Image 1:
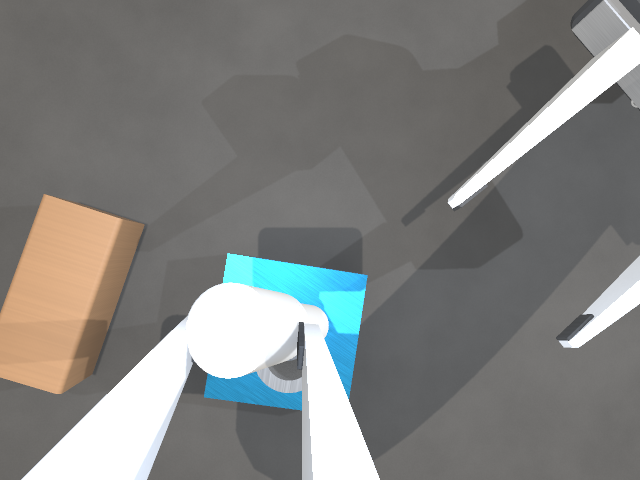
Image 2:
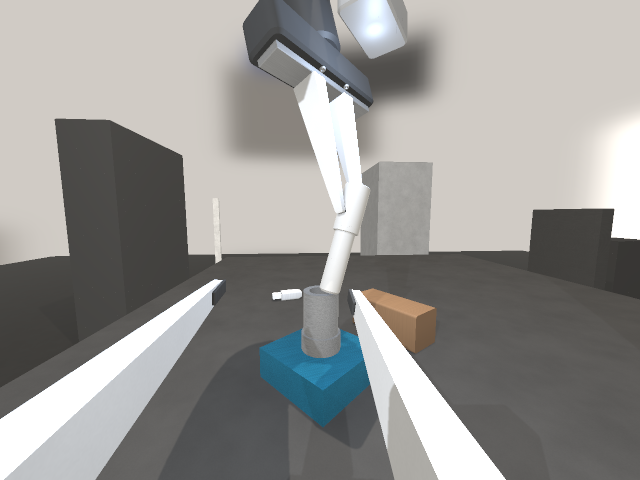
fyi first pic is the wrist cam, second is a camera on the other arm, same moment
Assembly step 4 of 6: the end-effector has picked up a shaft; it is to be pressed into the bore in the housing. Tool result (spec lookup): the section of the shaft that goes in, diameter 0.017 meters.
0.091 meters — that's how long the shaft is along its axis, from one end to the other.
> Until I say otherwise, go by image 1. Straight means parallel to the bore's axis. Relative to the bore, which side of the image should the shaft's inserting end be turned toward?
Left
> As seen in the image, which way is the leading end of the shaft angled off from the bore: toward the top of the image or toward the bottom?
bottom
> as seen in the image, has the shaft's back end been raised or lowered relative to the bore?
it's been raised.
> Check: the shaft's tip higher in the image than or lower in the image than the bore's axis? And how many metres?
0.014 m higher
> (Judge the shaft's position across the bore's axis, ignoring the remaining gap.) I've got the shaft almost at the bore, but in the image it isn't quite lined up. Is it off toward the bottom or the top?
top
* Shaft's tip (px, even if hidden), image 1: (309, 325)
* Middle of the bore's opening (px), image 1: (289, 356)
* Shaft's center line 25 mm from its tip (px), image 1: (295, 325)
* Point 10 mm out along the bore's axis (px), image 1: (290, 362)
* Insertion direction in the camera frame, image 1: [-0.08, 0.04, 1.00]
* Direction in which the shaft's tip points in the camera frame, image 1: [0.20, 0.18, 0.96]
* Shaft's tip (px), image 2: (328, 291)
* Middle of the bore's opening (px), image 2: (320, 290)
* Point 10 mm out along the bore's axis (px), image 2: (320, 279)
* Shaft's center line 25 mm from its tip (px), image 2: (337, 262)
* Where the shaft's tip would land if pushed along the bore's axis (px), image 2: (328, 295)
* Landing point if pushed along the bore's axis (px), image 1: (309, 323)
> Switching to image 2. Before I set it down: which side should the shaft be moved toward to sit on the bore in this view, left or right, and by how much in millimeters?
Left, 7 millimeters
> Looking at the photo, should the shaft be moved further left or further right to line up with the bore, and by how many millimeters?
Further left, 7 mm
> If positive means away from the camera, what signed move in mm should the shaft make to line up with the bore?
+15 mm
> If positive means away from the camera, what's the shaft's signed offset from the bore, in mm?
-15 mm
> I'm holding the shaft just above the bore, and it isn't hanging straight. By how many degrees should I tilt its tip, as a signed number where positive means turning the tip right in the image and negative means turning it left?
15.5°
